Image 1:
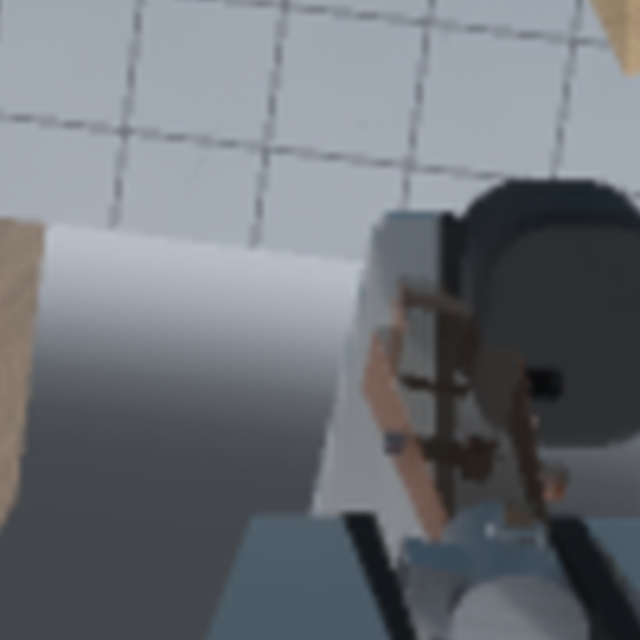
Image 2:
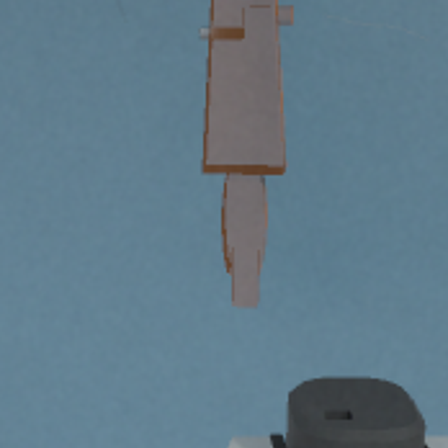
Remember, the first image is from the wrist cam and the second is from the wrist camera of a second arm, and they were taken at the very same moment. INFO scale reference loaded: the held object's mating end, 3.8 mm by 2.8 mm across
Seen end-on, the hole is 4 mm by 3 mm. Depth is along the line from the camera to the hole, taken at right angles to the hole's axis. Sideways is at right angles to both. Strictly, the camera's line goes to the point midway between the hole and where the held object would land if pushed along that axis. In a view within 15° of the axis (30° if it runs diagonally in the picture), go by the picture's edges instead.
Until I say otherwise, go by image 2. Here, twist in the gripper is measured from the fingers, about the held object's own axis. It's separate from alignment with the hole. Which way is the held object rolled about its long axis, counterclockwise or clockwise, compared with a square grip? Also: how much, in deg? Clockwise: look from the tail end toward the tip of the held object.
Unclear from this view: probably between 25° clockwise and 12° counterclockwise. A closer look or another angle would help.
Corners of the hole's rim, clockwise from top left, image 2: [321, 410], [350, 410], [353, 419], [324, 419]
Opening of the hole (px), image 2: [337, 415]
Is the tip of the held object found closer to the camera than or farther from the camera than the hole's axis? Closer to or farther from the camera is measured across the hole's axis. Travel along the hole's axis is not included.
Farther
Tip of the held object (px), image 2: [245, 304]
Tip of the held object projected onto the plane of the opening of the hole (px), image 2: [243, 385]
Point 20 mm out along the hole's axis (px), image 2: [346, 277]
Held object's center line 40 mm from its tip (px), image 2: [244, 13]
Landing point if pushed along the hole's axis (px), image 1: [401, 259]
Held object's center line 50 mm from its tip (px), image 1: [487, 527]
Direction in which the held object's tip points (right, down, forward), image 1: [0.03, -0.28, 0.96]
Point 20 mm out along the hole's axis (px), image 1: [580, 453]
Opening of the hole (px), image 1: [539, 384]
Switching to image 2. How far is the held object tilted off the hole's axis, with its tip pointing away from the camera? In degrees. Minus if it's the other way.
3
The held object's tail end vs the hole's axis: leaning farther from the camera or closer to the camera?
Closer
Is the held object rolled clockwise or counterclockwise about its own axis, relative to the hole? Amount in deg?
Can't tell exactly from this view: probably between 36° clockwise and 0°. I'd look again from closer, or from another side.
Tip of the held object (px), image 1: [418, 295]
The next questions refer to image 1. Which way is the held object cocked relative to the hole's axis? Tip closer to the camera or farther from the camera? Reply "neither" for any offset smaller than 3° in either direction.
neither
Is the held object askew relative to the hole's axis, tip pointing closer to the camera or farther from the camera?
Closer
